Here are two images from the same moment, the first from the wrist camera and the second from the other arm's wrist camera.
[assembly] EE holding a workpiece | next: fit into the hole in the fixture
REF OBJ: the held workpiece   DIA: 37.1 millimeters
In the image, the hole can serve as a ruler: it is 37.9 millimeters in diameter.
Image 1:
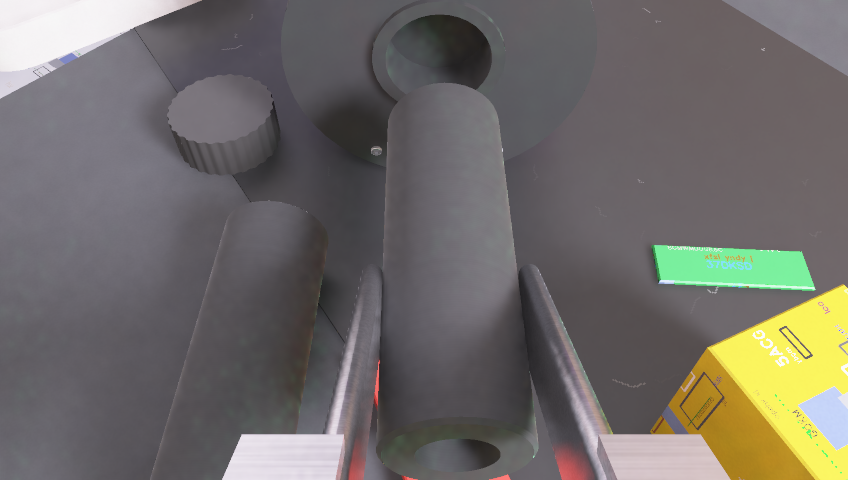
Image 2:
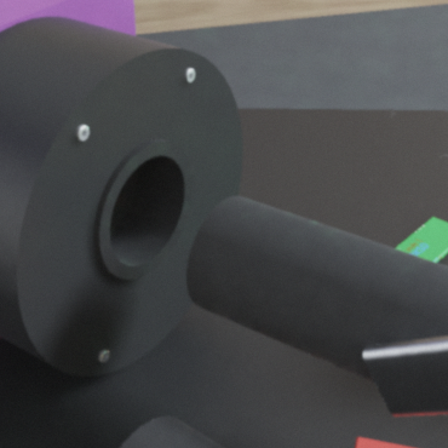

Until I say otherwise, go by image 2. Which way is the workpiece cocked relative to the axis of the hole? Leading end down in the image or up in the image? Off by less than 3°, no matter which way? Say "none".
none
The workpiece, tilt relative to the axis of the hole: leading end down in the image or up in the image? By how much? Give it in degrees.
1° down
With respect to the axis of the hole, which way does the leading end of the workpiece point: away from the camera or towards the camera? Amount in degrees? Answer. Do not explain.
0°
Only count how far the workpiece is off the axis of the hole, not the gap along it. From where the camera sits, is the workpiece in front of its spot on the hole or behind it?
behind
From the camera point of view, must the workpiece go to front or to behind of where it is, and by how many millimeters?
To front, 4.2 mm
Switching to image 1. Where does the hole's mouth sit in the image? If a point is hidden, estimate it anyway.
[438, 61]
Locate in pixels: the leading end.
[443, 128]
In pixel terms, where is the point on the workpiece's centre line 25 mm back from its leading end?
[445, 181]
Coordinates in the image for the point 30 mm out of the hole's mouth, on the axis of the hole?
[440, 118]
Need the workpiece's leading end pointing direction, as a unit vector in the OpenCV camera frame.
[-0.01, -0.77, 0.63]
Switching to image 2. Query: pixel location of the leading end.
[222, 252]
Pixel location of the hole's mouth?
[148, 211]
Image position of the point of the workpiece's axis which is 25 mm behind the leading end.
[290, 278]
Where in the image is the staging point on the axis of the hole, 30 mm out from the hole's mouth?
[223, 241]
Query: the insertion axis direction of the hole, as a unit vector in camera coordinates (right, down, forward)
[-0.78, -0.33, 0.53]
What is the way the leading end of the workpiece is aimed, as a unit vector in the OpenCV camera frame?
[-0.78, -0.31, 0.54]
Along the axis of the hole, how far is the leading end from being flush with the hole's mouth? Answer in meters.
0.0289 m
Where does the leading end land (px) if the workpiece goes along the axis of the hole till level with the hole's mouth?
[151, 223]
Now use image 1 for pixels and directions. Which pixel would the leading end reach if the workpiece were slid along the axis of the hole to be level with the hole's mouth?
[441, 73]
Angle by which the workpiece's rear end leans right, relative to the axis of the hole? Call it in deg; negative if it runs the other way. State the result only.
1
